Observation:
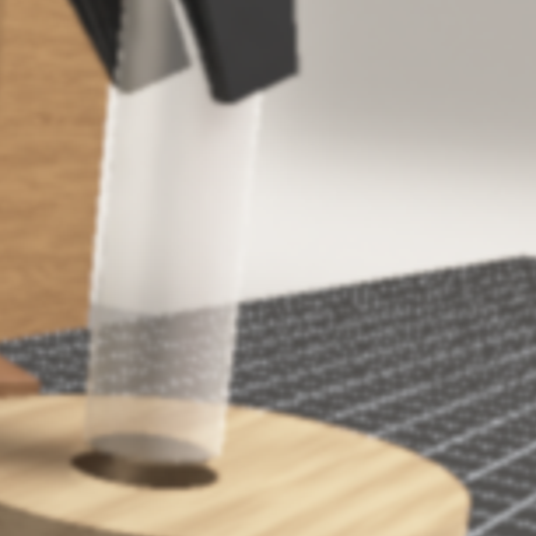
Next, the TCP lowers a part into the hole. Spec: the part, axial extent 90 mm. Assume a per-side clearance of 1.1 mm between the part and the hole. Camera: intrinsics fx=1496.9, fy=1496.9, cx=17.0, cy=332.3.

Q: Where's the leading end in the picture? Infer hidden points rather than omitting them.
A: (151, 448)
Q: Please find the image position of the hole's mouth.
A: (144, 468)
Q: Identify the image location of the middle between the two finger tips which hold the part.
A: (202, 84)
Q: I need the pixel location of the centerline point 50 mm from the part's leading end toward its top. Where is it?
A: (181, 152)
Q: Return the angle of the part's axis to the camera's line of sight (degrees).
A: 76 degrees
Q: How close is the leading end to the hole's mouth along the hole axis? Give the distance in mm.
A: 3.6 mm
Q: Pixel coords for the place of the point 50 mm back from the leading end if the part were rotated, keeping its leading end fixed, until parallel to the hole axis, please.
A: (181, 151)
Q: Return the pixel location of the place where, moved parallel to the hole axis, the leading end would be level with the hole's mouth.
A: (149, 469)
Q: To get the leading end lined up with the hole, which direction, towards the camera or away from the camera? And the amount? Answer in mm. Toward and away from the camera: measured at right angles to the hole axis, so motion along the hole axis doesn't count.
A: Unclear from this view: somewhere between 3.0 mm towards and 7.0 mm away. I'd look again from closer, or from another side.
